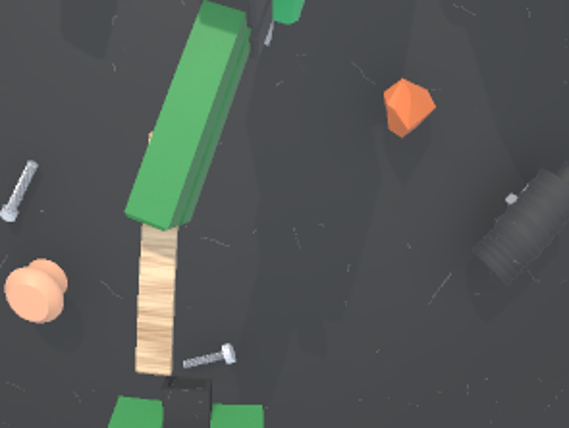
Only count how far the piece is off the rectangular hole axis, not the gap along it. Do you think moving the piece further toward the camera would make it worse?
No
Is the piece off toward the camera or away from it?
away
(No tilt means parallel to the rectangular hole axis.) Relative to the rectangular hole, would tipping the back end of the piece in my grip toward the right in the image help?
No
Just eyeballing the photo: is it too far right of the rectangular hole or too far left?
It's too far left.
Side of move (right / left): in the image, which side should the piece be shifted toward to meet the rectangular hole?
Right
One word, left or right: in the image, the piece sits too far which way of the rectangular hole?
left
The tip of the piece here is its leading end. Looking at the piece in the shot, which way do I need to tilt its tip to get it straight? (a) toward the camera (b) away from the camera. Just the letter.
b
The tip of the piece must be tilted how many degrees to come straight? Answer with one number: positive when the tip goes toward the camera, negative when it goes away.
-11°
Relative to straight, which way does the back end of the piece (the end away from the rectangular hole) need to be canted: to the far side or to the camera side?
Camera side
